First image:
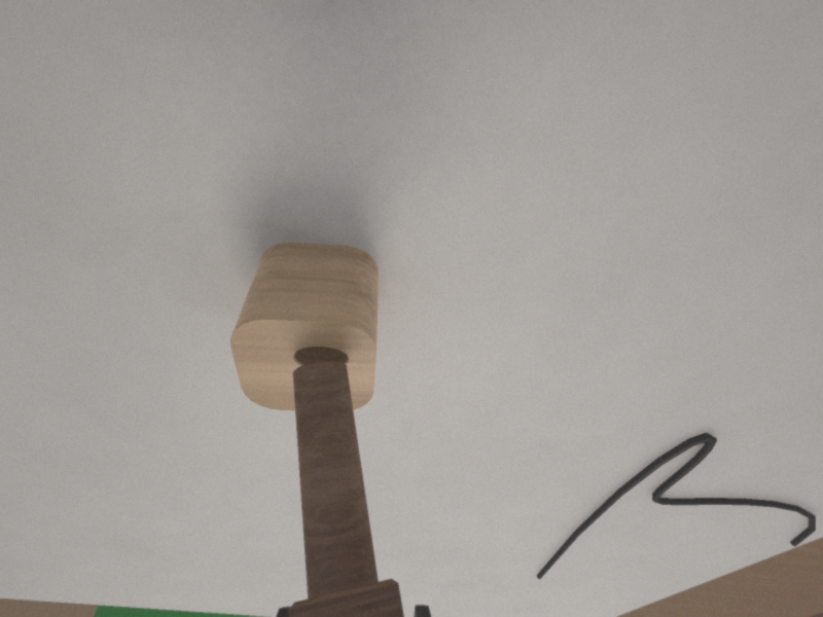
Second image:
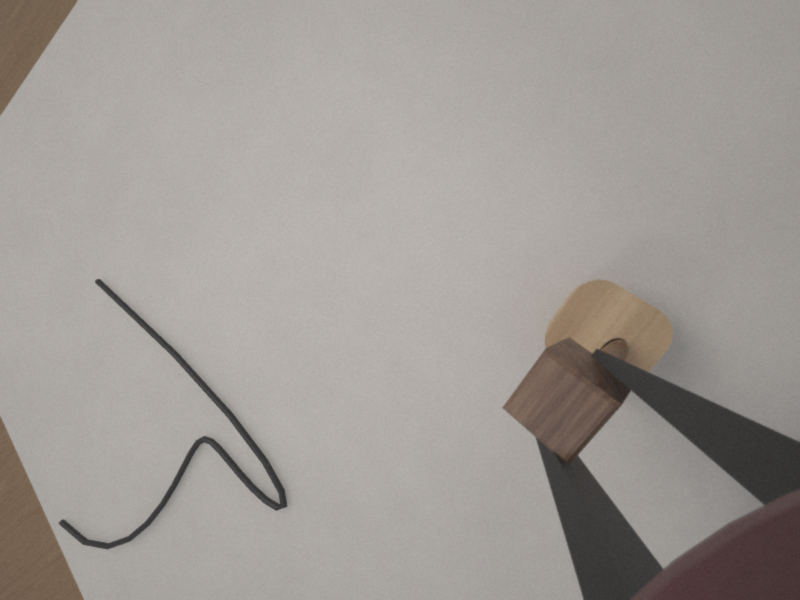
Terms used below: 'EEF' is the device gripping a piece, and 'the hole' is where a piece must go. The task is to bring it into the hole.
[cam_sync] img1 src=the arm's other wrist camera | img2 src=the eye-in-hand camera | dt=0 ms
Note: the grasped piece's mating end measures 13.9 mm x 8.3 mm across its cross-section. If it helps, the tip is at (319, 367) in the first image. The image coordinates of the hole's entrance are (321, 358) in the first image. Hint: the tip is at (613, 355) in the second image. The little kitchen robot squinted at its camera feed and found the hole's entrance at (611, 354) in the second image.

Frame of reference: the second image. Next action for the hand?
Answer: Tilt the piece's rear end 16° right and 3° up in the image, pivoting on its tip. Then slide it straight in.
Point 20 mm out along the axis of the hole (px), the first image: (311, 423)
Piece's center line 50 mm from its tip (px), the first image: (343, 589)
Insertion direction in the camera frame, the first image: [-0.04, -0.67, 0.74]
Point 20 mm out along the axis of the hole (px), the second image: (619, 362)
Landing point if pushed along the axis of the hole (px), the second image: (611, 354)
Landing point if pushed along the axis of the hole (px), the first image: (321, 358)

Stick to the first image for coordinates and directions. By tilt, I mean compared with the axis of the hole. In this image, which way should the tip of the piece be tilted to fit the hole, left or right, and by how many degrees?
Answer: Right, 13 degrees

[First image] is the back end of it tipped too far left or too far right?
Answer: right
